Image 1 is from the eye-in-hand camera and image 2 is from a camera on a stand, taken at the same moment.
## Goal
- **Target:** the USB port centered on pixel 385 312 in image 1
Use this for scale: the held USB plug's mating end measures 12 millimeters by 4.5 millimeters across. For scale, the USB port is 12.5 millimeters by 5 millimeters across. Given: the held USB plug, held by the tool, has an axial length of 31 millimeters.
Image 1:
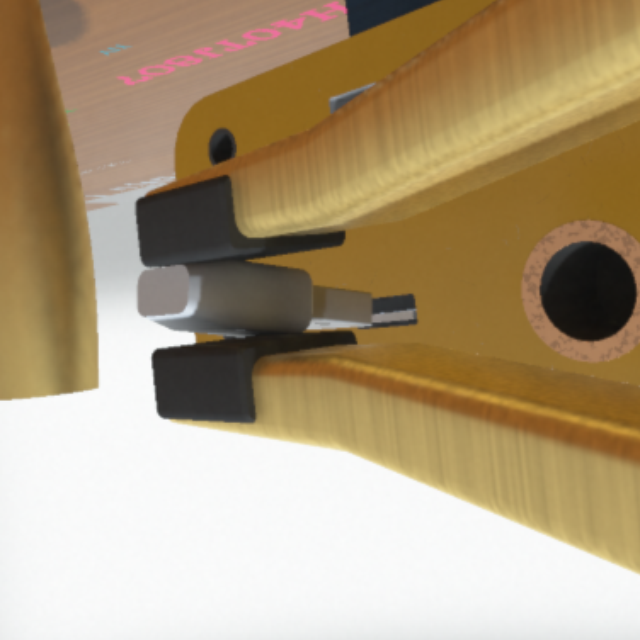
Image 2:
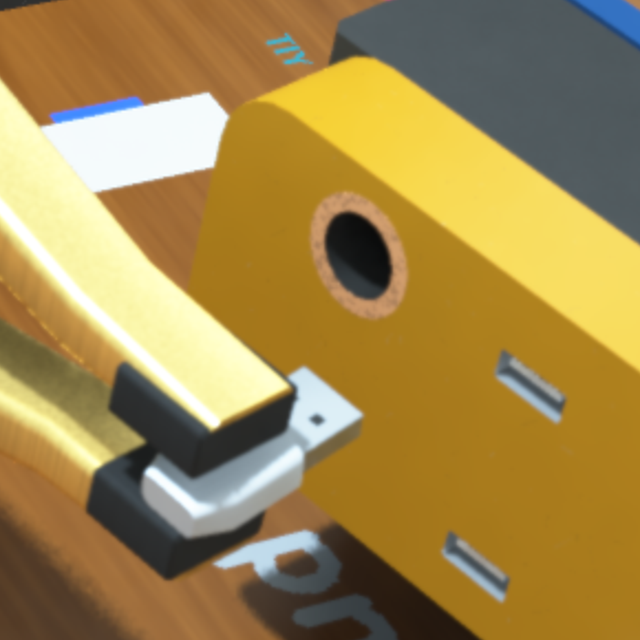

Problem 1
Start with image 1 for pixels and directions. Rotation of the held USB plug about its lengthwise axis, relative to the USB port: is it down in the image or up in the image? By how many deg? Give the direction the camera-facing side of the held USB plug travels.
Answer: 1° down

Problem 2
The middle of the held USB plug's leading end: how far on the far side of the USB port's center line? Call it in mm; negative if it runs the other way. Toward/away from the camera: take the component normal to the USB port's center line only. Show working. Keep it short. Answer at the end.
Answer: Image 1: leading end at (339, 311), USB port at (385, 312)
Image 2: leading end at (332, 400), USB port at (530, 386)
Let g be the gap along the axis, d the offset away from image 1's camera, and s the offset downward in image 1
s ≈ -0.9 mm
In image 1 it looks 6.0 mm out along the axis: 0.65 g + 0.76 d = 6.0
In image 2 it looks 24.7 mm out along the axis: 0.74 g - 0.39 d - 0.54 s = 24.7
Solving: g = 25.4 mm, d = -13.8 mm
So: -13.8

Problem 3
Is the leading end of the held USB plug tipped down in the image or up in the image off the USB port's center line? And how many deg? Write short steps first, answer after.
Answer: Leading end at (339, 311)
30 mm back along its center line: (165, 291)
If it were straight, that would be at (166, 332)
The difference has a component of 40.7 px up in the image
At about 8.2 px/mm, that's 40.7 / 8.2 = 5.0 mm
Its rear end leans asin(5.0 / 30) = 10° that way, so its leading end points down in the image
So: 10° down
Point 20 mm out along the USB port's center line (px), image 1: (296, 323)
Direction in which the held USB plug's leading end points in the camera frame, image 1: [0.84, 0.08, 0.54]
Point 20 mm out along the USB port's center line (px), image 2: (431, 436)
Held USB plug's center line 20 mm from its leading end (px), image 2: (225, 469)
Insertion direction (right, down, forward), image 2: [0.77, -0.39, 0.51]
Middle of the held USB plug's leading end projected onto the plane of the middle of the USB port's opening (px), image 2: (457, 338)
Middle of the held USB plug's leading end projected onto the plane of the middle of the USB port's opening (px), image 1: (456, 297)
